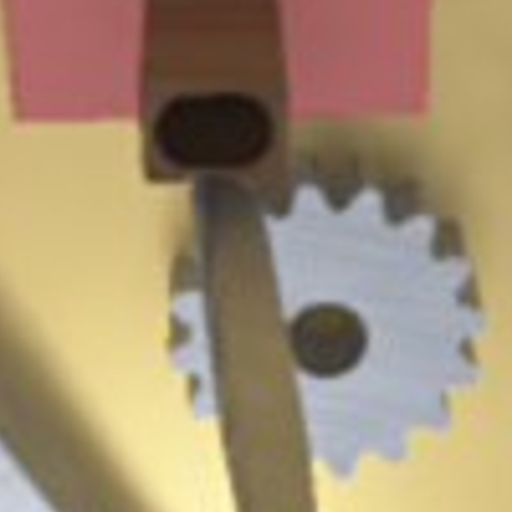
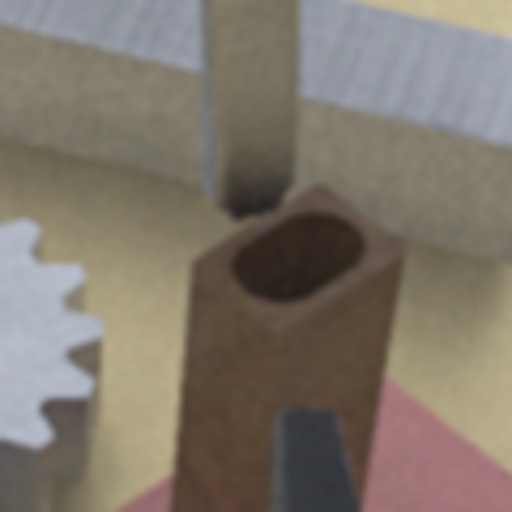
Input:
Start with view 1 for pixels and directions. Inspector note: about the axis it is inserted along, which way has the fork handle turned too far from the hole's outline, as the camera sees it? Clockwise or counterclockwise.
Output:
clockwise

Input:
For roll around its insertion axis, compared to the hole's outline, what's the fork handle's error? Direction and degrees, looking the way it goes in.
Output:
Clockwise 21°

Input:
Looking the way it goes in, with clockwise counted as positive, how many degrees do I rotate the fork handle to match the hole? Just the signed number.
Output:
-21

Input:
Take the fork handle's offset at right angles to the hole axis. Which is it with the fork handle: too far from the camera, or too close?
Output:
Too far from the camera, 6 mm.

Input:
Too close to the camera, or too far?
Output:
Too far.

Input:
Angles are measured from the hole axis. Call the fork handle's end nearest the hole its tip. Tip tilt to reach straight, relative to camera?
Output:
3° away from the camera.

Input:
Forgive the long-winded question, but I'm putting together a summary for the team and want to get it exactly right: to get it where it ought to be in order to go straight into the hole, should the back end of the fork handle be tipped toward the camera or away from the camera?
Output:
Toward

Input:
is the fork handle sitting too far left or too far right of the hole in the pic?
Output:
too far right

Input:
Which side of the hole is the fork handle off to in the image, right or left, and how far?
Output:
Right, 1 mm

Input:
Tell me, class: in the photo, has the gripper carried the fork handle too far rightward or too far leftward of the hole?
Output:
It has carried it too far rightward.

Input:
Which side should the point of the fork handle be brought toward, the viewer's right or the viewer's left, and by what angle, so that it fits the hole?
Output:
The viewer's right, 4°

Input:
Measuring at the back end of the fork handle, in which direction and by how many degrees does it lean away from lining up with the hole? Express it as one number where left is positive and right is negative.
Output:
-4°

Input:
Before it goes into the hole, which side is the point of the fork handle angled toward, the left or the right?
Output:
It's angled toward the left.
